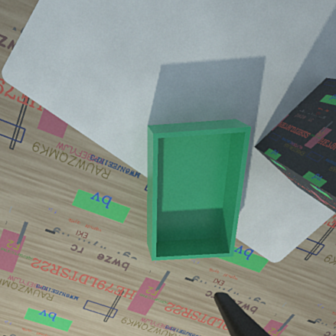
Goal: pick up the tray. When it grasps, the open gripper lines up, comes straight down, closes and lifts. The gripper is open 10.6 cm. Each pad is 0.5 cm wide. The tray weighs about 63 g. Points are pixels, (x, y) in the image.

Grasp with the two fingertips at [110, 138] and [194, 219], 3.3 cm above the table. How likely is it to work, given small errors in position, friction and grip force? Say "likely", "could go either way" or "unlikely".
unlikely
